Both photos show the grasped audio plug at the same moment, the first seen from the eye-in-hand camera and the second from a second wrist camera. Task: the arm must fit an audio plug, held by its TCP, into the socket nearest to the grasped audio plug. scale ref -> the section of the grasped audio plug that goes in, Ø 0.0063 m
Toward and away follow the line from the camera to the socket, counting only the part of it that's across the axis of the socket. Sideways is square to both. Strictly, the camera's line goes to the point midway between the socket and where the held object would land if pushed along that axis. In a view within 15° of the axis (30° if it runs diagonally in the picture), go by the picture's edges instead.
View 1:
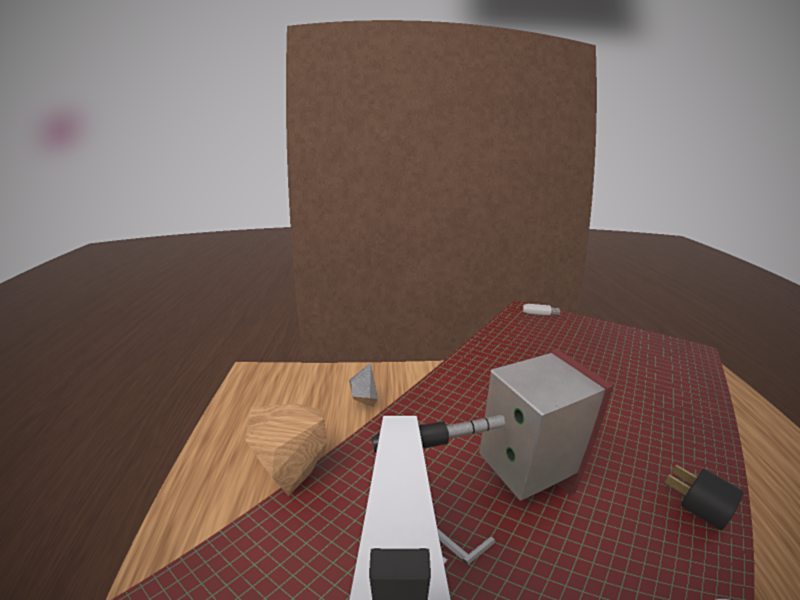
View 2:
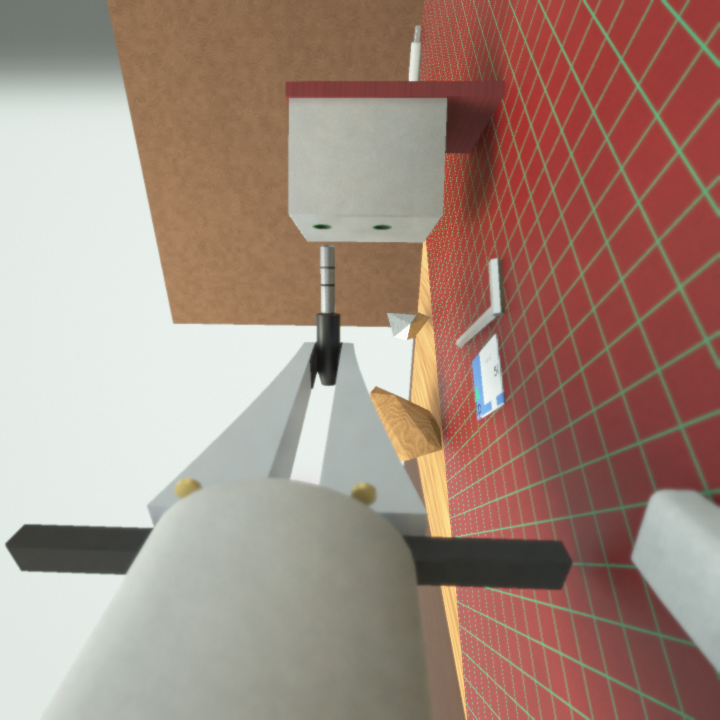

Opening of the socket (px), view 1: (518, 416)
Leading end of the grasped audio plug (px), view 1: (503, 420)
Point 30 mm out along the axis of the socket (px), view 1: (465, 434)
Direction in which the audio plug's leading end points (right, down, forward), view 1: [0.97, -0.09, 0.21]
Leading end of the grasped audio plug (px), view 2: (327, 245)
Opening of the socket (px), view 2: (322, 226)
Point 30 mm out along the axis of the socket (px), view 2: (321, 297)
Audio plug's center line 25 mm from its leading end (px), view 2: (328, 303)
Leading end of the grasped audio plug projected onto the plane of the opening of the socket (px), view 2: (327, 228)
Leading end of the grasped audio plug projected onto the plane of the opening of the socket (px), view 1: (515, 416)
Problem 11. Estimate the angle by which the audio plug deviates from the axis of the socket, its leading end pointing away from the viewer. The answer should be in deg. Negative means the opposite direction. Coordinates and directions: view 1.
-6
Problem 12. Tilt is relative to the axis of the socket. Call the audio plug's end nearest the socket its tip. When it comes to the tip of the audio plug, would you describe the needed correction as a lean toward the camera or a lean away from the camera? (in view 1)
Away
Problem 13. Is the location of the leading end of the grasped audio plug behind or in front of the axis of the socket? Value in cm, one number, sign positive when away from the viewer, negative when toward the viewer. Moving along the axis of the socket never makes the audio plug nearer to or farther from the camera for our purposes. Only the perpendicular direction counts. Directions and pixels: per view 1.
0.34
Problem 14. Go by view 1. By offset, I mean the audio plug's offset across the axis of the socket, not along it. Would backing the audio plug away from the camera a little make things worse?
Yes
